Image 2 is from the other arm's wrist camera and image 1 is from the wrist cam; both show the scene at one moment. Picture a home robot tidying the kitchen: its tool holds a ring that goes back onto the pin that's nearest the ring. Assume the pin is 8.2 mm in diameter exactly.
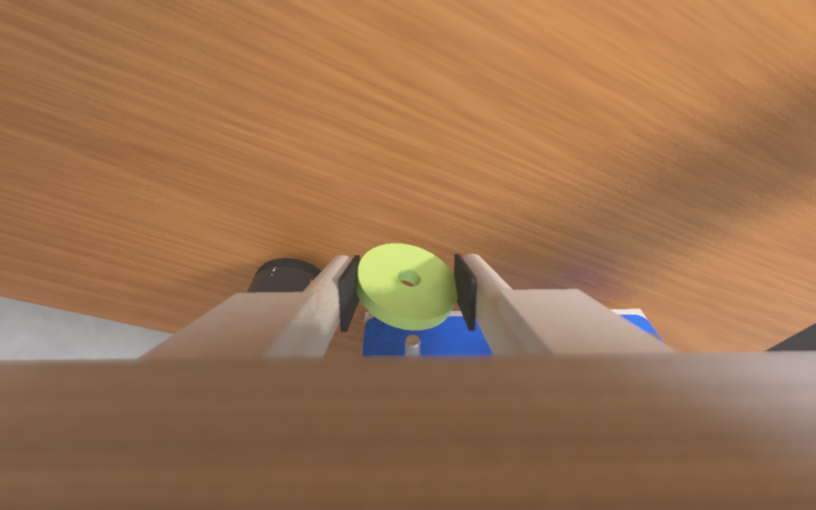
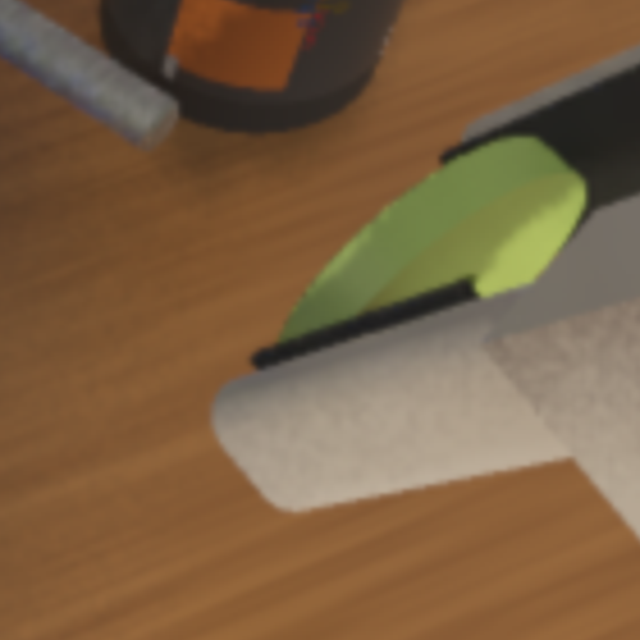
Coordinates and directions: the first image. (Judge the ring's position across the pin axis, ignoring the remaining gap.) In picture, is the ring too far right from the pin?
No

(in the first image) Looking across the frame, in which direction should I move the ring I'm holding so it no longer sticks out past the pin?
To the right.

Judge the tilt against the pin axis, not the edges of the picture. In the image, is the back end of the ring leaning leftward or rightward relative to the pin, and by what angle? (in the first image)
Rightward, 15°

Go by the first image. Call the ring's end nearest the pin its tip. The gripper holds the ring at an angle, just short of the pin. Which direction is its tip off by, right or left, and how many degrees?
Left, 15 degrees

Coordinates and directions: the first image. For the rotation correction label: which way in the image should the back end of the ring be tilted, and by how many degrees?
Left, 15°
